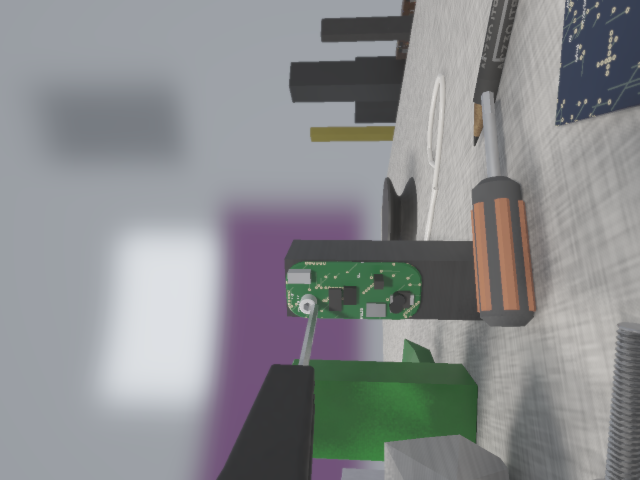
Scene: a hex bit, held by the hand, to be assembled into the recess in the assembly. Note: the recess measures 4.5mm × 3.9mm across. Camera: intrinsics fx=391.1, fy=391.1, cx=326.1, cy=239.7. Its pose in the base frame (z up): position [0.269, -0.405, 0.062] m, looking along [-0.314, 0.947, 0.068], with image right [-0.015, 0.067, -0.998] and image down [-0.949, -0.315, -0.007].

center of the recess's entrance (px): (307, 306)
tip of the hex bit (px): (315, 306)
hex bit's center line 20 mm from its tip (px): (310, 330)
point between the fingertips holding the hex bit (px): (293, 387)
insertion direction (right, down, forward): [0.07, -0.31, 0.95]
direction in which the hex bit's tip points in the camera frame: [0.07, -0.31, 0.95]
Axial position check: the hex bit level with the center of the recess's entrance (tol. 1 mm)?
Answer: yes
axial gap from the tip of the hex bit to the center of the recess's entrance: 0.1 mm
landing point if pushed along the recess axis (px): (315, 306)
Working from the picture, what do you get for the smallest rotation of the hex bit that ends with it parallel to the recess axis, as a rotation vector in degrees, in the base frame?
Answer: [0, 0, 0]
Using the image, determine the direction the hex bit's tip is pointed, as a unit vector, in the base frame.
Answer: [0.00, 1.00, 0.00]
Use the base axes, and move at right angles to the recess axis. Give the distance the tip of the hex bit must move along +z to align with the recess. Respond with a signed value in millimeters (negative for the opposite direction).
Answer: 3.4
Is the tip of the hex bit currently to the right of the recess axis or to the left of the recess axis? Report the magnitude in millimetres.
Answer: 3.3 mm right
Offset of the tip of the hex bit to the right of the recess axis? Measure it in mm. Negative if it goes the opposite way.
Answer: 3.3
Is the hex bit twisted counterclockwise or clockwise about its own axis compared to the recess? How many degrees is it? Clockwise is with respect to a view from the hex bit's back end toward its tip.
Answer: Hard to tell from this view: probably between 26 degrees clockwise and 6 degrees counterclockwise. I'd look again from closer, or from another side.
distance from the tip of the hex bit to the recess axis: 3.4 mm
